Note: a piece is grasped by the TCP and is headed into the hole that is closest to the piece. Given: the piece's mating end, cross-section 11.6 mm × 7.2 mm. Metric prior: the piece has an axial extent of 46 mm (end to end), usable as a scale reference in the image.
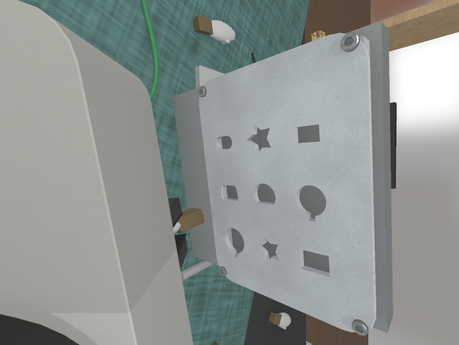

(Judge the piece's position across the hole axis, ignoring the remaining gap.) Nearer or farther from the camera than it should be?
nearer
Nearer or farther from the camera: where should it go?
farther
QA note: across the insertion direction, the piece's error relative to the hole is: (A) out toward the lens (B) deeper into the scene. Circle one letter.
A
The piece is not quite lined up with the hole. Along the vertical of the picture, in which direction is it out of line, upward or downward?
Downward
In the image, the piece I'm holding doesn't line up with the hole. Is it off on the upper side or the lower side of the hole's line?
lower
